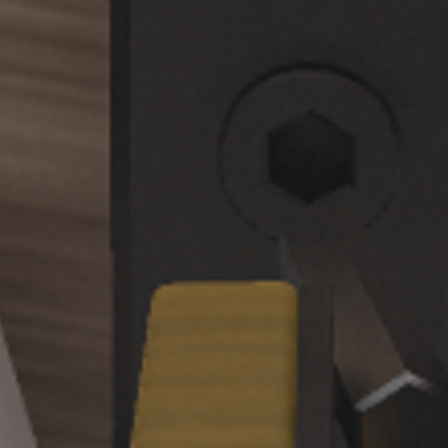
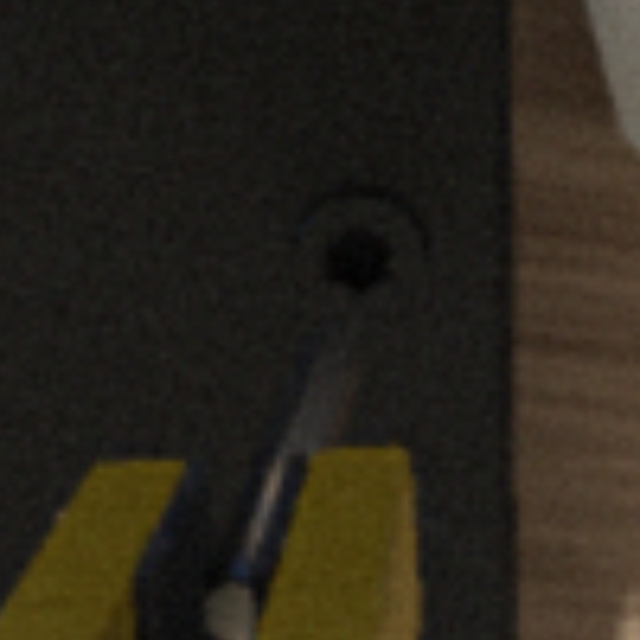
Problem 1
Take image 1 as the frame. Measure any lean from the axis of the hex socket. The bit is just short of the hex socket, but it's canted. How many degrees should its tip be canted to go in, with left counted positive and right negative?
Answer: -7°

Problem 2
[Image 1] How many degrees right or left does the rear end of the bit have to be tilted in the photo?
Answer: 7° left.

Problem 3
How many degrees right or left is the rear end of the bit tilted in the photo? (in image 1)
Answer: 7° right.

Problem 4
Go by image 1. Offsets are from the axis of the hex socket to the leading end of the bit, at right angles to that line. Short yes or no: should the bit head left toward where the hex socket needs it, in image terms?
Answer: Yes

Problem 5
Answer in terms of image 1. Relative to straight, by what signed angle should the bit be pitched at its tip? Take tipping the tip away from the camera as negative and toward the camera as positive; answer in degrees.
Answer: +5°

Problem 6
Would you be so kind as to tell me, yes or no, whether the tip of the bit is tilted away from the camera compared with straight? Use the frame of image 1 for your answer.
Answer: Yes
